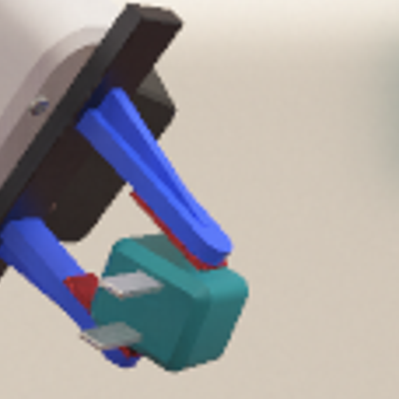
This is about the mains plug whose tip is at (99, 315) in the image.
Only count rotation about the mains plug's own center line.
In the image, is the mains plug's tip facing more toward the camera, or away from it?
toward

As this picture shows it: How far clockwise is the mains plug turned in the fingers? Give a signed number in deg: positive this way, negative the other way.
-17.8
